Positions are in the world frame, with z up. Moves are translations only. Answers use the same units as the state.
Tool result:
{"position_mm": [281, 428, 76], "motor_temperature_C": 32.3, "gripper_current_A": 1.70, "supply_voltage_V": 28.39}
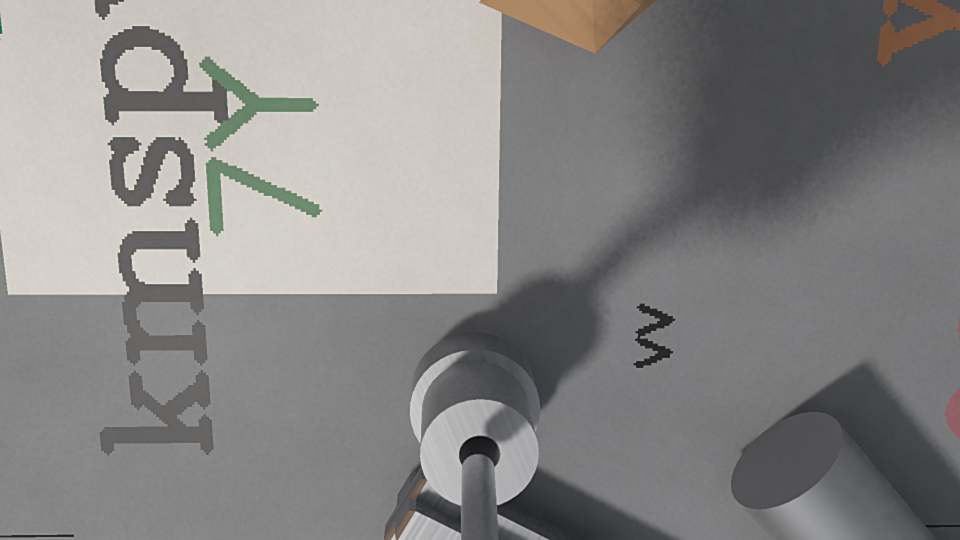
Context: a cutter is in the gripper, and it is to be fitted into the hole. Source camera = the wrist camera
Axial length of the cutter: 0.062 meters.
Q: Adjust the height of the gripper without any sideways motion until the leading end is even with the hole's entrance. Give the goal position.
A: [281, 428, 70]
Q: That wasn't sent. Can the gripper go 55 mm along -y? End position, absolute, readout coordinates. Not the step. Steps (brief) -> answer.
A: Now at [281, 428, 76]
Move by [0, -55, 0]
x: 281 + 0 = 281
y: 428 - 55 = 373
z: 76 + 0 = 76
So: [281, 373, 76]
